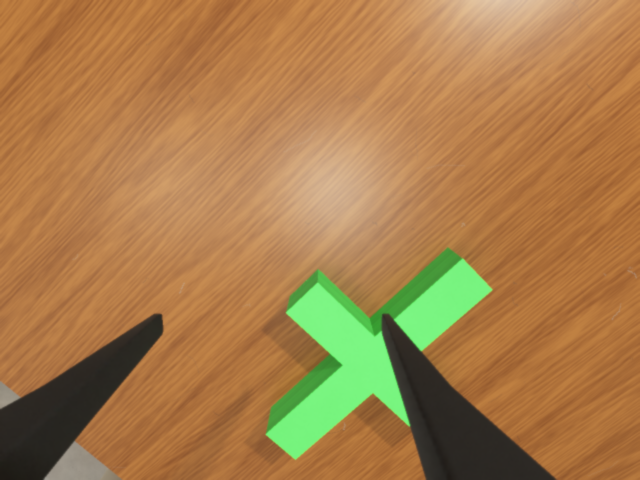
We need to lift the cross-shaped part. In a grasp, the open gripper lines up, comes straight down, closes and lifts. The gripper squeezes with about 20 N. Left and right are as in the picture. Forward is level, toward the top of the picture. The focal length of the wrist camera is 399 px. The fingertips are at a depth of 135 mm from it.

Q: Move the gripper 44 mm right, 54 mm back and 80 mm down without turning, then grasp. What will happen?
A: It's held firmly, and lifts cleanly.

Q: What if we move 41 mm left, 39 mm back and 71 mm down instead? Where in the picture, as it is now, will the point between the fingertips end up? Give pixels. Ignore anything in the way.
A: [214, 334]

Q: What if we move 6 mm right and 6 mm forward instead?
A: [290, 305]

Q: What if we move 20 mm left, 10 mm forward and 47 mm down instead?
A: [239, 258]

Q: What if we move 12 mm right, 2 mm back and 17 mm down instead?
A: [308, 308]

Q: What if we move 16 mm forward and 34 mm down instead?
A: [280, 251]

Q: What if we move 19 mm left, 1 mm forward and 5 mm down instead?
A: [220, 313]

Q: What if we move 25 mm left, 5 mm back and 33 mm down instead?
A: [221, 301]
